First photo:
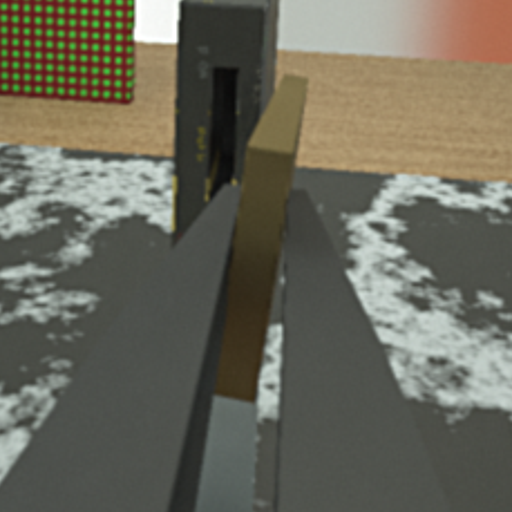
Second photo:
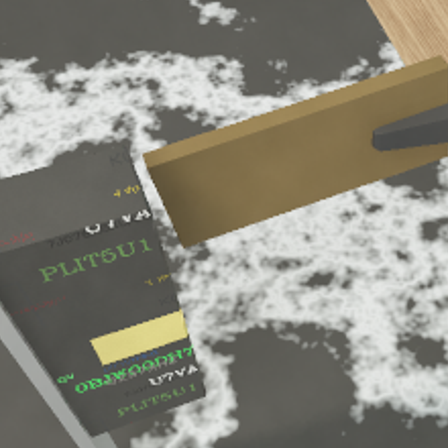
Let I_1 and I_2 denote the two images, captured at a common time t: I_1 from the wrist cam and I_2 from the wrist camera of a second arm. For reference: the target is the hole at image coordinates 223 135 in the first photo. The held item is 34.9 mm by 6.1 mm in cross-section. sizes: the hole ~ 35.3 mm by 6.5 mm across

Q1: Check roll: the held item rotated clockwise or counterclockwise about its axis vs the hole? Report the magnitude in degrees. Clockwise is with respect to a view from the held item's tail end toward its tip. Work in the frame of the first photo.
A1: 5° clockwise
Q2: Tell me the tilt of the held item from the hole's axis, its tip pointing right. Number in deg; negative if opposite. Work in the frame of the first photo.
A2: 3
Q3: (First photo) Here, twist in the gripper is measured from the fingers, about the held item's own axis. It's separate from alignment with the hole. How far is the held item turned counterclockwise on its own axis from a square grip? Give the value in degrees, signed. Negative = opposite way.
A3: -5
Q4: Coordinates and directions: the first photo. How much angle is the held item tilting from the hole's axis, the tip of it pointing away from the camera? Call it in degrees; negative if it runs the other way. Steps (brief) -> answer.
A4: Tip at (286, 145)
50 mm back along its center line: (272, 198)
If it were straight, that would be at (281, 227)
The difference has a component of 26.4 px closer to the camera
At about 5.1 px/mm, that's 26.4 / 5.1 = 5.2 mm
Its tail end leans asin(5.2 / 50) = 6° that way, so its tip points farther from the camera
=> 6
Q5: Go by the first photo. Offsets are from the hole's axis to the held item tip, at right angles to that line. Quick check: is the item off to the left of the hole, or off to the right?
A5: It's off to the right.
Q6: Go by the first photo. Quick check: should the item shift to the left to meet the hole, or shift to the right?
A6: It should shift to the left.
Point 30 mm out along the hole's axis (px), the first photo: (209, 175)
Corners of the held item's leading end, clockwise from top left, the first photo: (284, 73), (308, 77), (288, 215), (264, 211)
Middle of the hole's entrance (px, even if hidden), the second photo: (161, 252)
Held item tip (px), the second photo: (163, 204)
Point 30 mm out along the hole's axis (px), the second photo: (261, 221)
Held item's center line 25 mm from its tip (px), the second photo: (244, 176)
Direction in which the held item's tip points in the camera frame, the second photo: [-0.93, 0.35, -0.12]
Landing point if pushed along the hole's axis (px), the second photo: (145, 209)
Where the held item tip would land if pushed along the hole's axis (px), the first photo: (286, 138)
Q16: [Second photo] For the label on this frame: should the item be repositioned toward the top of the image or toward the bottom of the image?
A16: Bottom
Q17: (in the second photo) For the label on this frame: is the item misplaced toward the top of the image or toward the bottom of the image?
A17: Top
